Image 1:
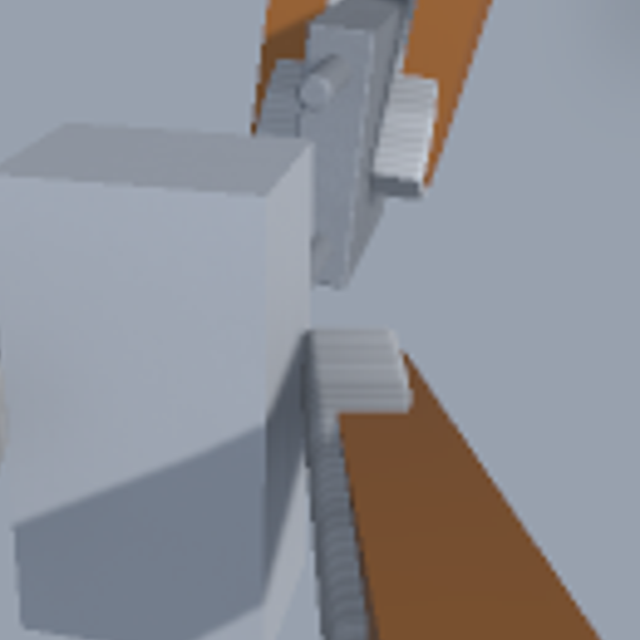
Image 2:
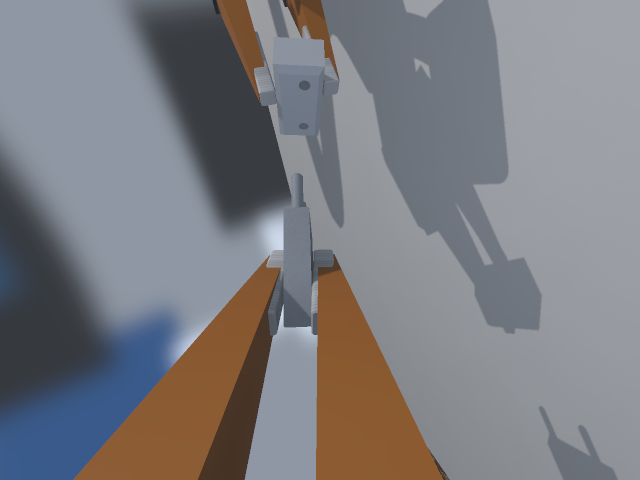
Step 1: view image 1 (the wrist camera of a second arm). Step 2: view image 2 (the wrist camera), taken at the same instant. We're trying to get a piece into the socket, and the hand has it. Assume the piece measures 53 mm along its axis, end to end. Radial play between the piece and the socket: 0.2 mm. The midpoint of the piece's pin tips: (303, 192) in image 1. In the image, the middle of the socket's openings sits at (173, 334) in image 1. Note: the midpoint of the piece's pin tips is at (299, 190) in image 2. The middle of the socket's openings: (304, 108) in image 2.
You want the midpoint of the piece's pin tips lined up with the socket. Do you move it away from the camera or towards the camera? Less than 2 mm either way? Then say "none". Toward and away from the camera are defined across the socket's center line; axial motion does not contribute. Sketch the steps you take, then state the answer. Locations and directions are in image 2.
Image 2: tip at (299, 190), socket at (304, 108)
Image 1: tip at (303, 192), socket at (173, 334)
Let g be the gap along the axis, d the offset away from image 2's camera, and s the offset to the right in image 2
s ≈ -2.2 mm
In image 2 it looks 30.1 mm out along the axis: 0.7 g + 0.71 d + 0.01 s = 30.1
In image 1 it looks 22.7 mm out along the axis: 0.5 g - 0.71 d - 0.5 s = 22.7
Solving: g = 43.1 mm, d = -0.1 mm
So: none
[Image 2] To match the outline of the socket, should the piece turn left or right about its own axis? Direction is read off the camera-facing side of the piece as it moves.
Right
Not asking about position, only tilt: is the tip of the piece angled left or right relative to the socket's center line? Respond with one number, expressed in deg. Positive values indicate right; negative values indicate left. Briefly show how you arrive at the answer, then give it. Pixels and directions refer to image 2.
Tip at (299, 190)
50 mm back along its center line: (302, 316)
If it were straight, that would be at (299, 316)
The difference has a component of 2.4 px right
At about 2.83 px/mm, that's 2.4 / 2.83 = 0.8 mm
Its tail end leans asin(0.8 / 50) = 1° that way, so its tip points left
So: -1
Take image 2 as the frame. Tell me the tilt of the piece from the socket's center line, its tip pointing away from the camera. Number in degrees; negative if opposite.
-2
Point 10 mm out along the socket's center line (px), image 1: (205, 293)
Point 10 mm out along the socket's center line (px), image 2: (304, 125)
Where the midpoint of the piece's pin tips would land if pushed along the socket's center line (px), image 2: (299, 107)
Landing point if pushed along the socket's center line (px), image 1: (197, 335)
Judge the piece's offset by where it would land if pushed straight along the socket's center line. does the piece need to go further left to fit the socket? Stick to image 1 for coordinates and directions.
yes
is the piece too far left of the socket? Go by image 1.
no
